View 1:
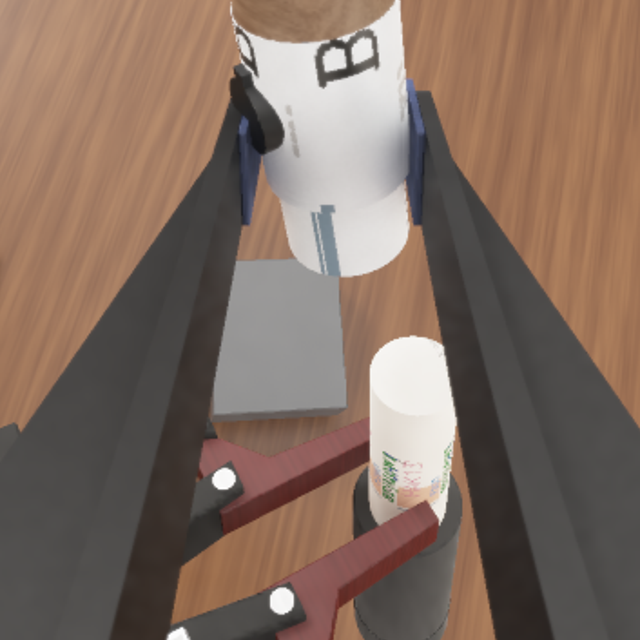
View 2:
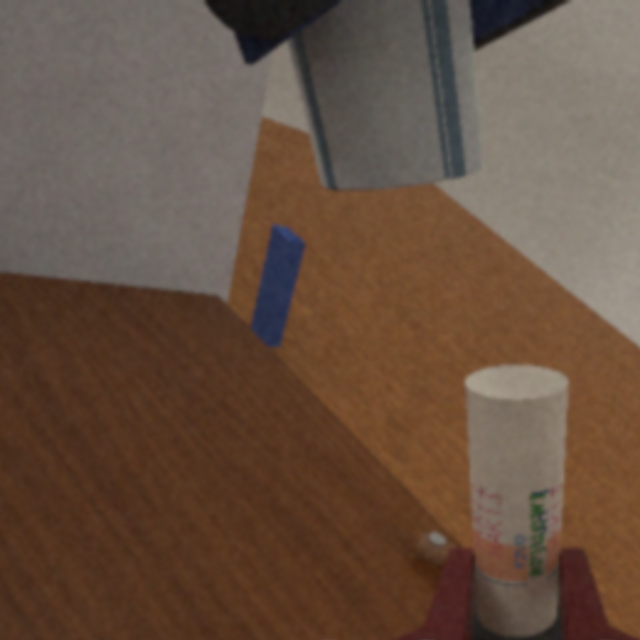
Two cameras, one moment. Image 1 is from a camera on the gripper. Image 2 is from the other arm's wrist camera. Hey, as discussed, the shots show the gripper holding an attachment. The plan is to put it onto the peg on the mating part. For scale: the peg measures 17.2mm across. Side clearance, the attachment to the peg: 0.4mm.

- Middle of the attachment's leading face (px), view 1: (348, 231)
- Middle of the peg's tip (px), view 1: (415, 374)
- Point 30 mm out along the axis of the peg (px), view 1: (421, 271)
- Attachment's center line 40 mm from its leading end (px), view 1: (320, 44)
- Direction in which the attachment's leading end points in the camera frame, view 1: [0.11, 0.79, 0.61]
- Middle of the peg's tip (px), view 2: (516, 381)
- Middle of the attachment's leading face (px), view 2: (404, 176)
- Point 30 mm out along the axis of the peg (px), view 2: (516, 163)
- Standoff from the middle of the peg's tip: 28.8 mm
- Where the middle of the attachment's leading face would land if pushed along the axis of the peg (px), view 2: (424, 393)
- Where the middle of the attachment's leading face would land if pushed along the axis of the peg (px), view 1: (350, 330)

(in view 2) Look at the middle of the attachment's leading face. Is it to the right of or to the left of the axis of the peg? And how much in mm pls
Left, 15.3 mm

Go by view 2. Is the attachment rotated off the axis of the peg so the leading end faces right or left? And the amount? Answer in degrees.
Right, 5°

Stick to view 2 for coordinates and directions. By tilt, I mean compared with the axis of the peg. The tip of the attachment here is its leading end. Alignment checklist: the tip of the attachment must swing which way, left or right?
left

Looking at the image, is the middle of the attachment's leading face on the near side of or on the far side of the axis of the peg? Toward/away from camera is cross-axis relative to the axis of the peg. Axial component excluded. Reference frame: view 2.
Near side

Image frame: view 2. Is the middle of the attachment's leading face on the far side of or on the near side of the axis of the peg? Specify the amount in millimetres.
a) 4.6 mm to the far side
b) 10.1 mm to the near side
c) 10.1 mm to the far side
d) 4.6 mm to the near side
d

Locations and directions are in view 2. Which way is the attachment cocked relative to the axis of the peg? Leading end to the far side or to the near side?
Far side

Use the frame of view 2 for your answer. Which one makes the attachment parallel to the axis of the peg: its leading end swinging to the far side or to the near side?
Near side
